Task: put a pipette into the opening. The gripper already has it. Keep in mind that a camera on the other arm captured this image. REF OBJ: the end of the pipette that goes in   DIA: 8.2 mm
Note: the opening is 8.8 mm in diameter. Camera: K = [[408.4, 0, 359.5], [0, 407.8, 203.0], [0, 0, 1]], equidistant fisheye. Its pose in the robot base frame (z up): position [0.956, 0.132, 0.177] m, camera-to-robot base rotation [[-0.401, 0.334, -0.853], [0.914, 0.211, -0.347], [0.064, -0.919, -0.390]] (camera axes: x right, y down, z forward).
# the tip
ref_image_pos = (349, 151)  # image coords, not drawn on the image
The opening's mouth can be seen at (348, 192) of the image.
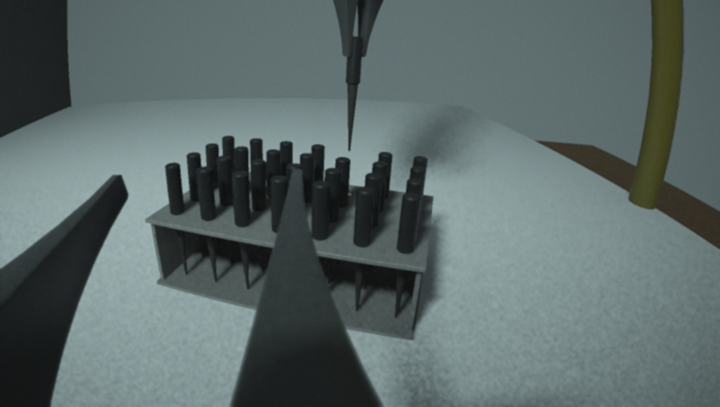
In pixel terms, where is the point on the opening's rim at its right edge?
(354, 193)
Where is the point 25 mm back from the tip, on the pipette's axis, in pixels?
(350, 119)
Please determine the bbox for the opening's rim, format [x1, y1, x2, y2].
[343, 190, 354, 194]
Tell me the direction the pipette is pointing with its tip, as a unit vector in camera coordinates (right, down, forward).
[-0.06, 0.93, 0.37]
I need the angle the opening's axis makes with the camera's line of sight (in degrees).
68
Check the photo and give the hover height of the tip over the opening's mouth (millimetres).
34.5
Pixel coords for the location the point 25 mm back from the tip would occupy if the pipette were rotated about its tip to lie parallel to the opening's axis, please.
(351, 120)
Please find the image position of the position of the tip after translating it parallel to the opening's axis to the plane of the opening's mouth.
(346, 191)
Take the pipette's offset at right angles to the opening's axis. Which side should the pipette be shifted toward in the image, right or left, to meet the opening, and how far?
Right, 1.6 mm
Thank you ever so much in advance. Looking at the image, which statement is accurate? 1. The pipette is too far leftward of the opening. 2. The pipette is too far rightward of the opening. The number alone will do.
1
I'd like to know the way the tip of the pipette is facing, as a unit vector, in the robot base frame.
[0.02, 0.02, -1.00]
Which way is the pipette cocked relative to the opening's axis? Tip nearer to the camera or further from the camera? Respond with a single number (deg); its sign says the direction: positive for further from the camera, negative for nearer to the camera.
-2
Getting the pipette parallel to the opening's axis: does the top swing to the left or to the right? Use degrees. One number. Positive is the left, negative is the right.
0
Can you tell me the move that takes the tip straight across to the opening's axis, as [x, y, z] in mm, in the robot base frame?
[0.7, 2.1, 0.0]
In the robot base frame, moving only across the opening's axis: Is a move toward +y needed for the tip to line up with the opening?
Yes
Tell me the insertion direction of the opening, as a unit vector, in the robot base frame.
[0.00, 0.00, -1.00]
